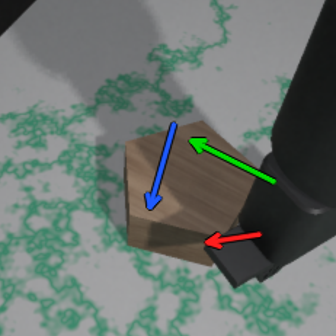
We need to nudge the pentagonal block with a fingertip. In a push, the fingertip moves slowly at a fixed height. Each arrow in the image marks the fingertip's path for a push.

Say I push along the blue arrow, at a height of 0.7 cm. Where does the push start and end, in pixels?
From (173, 124) to (150, 207)

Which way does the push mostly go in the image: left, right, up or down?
down

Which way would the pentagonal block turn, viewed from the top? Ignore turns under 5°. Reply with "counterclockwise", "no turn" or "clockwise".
counterclockwise
